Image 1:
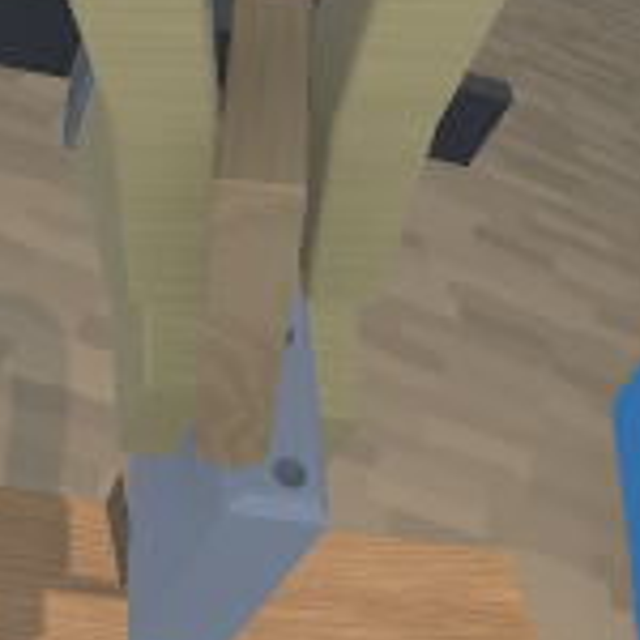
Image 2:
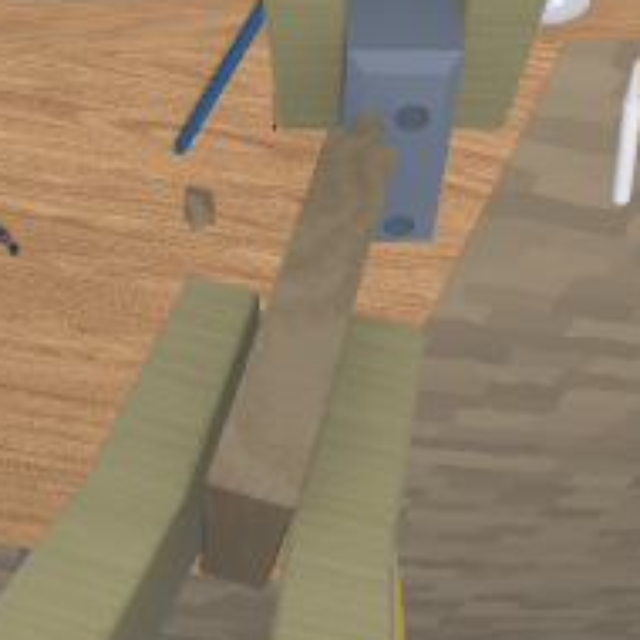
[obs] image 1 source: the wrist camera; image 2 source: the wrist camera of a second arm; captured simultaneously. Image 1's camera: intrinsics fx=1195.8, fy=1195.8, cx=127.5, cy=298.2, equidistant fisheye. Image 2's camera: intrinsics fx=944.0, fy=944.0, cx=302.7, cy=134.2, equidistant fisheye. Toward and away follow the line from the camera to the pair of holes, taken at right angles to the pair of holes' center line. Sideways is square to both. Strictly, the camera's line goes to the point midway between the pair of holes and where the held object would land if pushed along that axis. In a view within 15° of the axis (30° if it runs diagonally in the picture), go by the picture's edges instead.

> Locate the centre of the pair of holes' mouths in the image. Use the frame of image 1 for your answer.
(284,399)
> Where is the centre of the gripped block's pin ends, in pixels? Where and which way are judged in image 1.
(236,386)
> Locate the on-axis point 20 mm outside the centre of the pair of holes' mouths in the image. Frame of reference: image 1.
(337,315)
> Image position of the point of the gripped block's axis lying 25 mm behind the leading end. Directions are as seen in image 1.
(249,268)
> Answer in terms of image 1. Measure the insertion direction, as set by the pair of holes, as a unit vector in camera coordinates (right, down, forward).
[-0.25, 0.62, 0.75]
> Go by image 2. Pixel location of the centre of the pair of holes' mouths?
(405,175)
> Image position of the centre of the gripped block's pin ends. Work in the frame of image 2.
(354,178)
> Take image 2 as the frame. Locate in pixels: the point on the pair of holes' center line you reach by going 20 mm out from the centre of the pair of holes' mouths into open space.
(415,289)
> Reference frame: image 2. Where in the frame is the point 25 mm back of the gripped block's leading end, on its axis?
(311,319)
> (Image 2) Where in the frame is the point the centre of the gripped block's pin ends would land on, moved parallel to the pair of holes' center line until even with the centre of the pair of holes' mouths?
(354,174)
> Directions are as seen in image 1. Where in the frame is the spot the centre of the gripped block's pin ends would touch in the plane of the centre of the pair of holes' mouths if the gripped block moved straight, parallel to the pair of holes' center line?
(234,389)
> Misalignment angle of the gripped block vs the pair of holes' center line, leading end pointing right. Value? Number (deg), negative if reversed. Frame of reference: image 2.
14.9
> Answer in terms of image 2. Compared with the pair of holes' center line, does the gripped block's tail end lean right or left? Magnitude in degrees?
14.9° left
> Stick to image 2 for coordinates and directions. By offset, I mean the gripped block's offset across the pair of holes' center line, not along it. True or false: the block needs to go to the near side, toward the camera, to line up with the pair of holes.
False
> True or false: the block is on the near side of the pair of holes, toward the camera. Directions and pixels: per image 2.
True
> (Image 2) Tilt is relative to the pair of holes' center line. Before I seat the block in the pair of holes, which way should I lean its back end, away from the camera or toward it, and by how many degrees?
Away from the camera, by 2.1 degrees.
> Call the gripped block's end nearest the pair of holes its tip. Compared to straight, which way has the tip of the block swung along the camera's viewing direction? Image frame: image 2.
Away from the camera
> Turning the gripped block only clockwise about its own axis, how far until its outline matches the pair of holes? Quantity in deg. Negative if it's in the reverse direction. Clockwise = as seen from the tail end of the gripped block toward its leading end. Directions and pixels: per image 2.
-6.9
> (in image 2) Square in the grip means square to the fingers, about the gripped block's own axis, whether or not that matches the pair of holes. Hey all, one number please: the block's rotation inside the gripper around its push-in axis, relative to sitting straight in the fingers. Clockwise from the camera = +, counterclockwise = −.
6.9°
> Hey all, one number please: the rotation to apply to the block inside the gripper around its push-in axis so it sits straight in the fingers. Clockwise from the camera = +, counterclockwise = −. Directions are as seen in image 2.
-6.9°
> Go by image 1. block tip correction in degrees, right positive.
-13.4
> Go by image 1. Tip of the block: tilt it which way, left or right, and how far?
13.4° to the left
